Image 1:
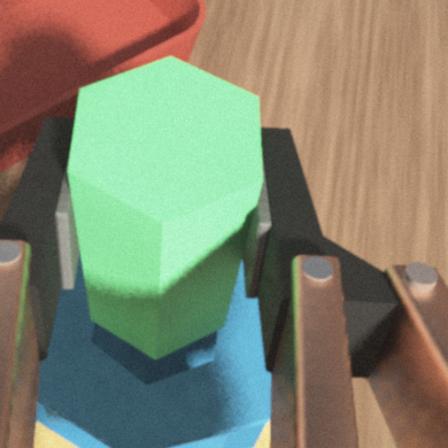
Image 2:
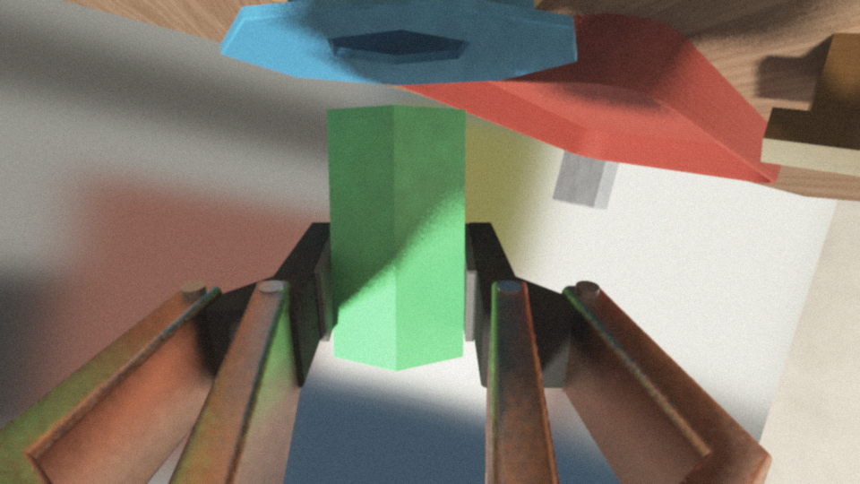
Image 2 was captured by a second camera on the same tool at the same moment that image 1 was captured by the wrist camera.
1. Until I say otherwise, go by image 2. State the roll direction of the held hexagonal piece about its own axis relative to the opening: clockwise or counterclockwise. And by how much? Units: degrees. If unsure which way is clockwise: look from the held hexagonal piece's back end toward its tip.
counterclockwise, 6°
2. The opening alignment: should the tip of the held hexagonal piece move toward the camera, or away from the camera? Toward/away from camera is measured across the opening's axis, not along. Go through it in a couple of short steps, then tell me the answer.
Image 2: tip at x=398, y=113, opening at x=398, y=49
Image 1: tip at x=159, y=288, opening at x=157, y=317
Let g be the gap along the axis, d the offset away from image 2's camera, and s the offset to the right in image 2
s ≈ -0.1 mm
In image 2 it looks 14.6 mm out along the axis: 0.98 g + 0.21 d = 14.6
In image 1 it looks 7.0 mm out along the axis: 0.41 g + 0.91 d + 0.05 s = 7.0
Solving: g = 14.7 mm, d = 1.1 mm
Final answer: toward
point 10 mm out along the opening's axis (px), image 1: x=158, y=300
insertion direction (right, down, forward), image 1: [-0.01, 0.54, 0.84]
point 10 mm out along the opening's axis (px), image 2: x=398, y=93
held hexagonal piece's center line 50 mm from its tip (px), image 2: x=400, y=312
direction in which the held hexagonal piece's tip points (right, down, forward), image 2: [0.00, -0.99, -0.14]
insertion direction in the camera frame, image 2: [0.00, -0.99, -0.14]
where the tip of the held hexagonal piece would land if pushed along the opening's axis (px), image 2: x=398, y=50
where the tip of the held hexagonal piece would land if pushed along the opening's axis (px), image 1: x=158, y=313
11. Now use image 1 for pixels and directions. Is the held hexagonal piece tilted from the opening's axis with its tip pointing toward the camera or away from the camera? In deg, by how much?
0°
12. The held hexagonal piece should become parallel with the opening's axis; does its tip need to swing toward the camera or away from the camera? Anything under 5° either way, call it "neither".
neither
